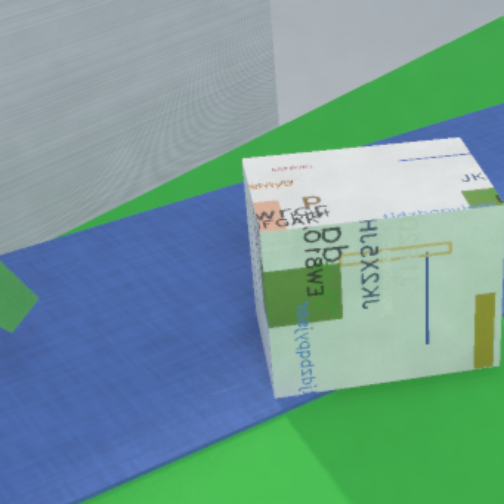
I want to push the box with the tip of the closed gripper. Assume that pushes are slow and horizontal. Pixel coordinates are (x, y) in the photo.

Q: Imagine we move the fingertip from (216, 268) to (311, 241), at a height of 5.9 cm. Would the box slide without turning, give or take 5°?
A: Yes
